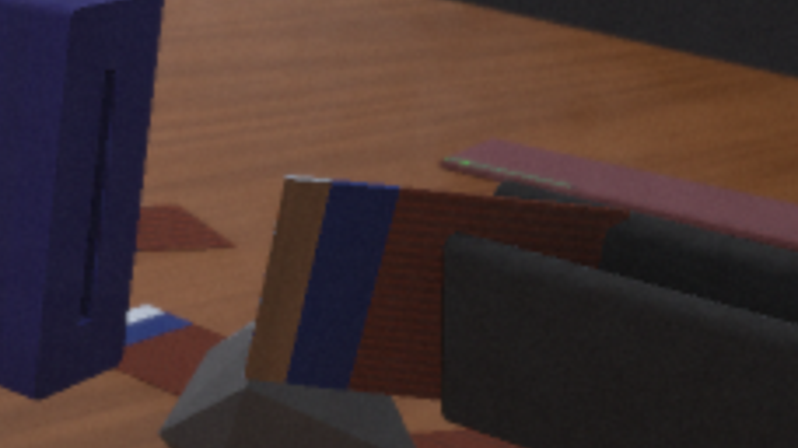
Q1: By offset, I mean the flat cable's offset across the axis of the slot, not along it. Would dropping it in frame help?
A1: No
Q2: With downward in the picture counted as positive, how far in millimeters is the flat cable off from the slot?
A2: +3.1 mm
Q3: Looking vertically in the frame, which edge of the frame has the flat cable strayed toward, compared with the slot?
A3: The bottom edge
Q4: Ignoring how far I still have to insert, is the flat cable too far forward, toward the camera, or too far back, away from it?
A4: It's too far back.
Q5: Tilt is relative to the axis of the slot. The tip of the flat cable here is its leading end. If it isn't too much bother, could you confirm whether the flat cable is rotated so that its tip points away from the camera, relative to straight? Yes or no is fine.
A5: No
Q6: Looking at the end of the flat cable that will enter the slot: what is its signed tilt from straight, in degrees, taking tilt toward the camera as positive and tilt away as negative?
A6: 32°
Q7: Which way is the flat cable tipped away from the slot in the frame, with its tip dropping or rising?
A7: dropping
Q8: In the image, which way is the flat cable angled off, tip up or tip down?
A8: Tip down
